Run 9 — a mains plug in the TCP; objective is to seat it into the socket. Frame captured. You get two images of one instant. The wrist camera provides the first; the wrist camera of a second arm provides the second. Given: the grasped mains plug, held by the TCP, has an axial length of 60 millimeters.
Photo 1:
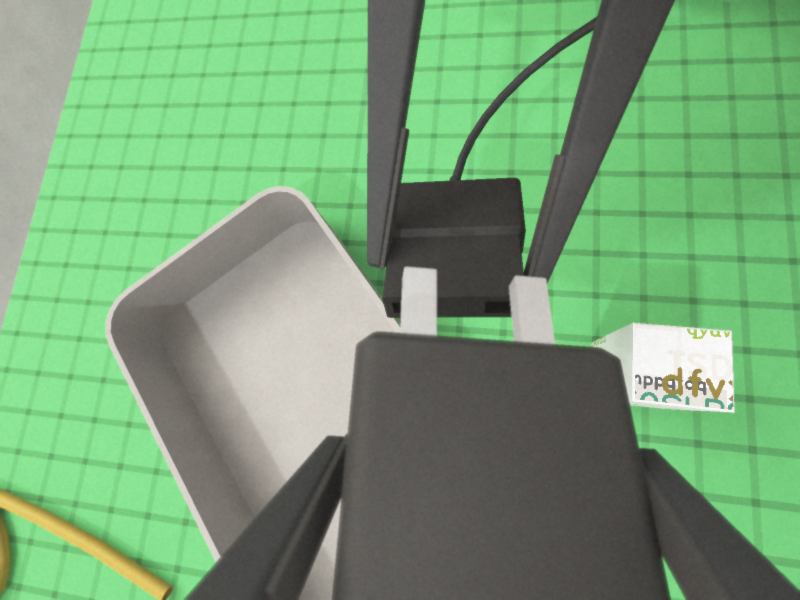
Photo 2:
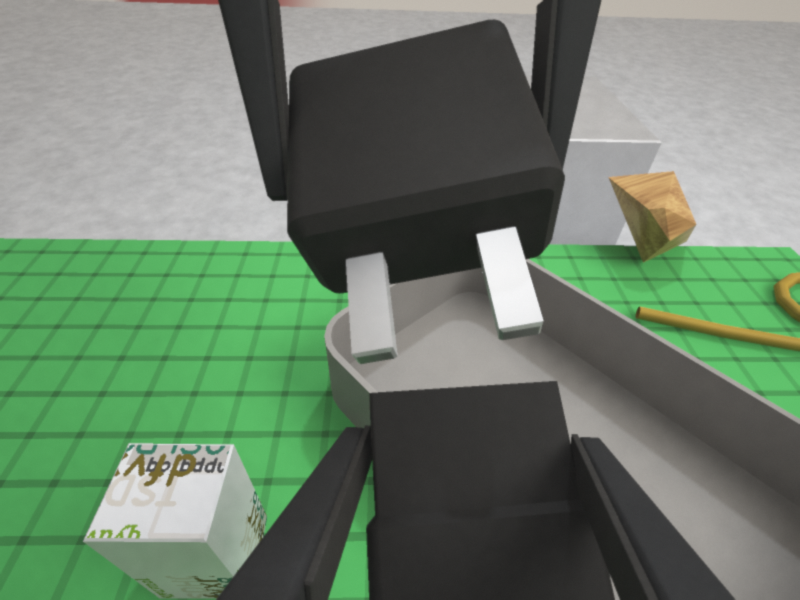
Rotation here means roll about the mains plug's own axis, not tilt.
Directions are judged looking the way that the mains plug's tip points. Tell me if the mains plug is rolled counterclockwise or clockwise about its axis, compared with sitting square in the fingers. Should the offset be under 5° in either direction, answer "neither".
Clockwise
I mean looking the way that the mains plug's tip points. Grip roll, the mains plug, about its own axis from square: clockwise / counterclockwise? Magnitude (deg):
Clockwise, 13°
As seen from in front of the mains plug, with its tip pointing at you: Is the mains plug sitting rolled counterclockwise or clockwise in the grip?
Counterclockwise
